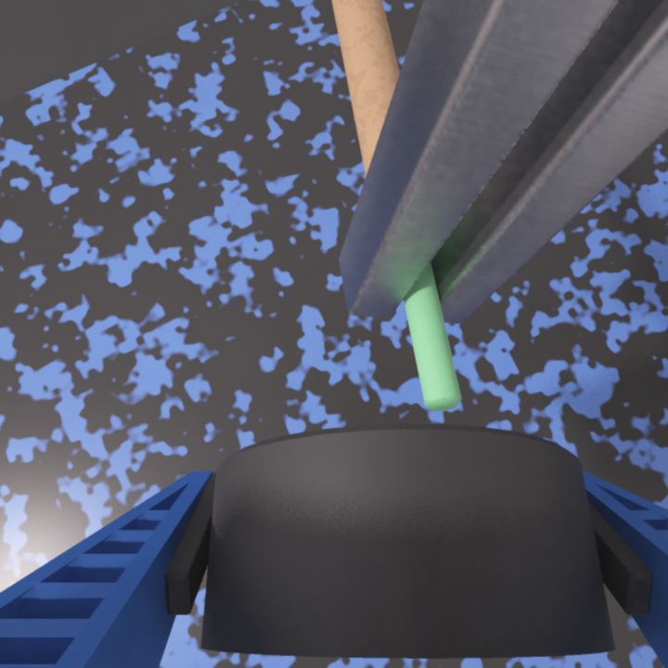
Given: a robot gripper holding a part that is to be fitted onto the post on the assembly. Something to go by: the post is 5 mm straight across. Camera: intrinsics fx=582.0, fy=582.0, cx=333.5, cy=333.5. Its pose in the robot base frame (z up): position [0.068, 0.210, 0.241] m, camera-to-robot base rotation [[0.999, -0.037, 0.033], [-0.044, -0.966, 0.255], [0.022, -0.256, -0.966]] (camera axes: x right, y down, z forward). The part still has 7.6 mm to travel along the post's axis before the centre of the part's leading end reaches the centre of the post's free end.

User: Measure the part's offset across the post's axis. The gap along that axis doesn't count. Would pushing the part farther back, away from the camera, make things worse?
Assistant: No
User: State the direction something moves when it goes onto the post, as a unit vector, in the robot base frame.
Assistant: [-0.09, 0.99, -0.11]
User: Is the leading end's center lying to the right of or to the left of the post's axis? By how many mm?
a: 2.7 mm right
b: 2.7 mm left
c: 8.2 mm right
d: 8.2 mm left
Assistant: d
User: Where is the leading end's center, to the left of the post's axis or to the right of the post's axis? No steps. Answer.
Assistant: left
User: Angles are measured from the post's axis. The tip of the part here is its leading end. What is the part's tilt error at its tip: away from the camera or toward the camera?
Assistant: The tip is off by 6° away from the camera.
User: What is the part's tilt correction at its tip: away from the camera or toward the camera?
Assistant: The tip needs 6° toward the camera.
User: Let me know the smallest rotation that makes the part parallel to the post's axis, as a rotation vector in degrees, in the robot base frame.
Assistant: [4, 1, 8]
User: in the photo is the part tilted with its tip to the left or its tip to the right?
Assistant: right
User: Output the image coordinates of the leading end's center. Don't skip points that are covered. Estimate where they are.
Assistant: (393, 473)
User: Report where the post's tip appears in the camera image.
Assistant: (444, 408)
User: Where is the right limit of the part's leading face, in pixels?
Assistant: (576, 465)
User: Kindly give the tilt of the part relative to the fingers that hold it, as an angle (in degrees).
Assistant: 53
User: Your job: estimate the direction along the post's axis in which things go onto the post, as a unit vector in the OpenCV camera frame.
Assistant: [-0.14, -0.92, 0.36]
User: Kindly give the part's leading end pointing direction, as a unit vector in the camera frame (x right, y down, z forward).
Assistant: [0.00, -0.90, 0.43]
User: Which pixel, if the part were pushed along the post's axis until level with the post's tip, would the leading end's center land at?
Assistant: (383, 415)
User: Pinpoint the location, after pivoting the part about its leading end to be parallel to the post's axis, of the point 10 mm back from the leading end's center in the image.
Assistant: (407, 555)
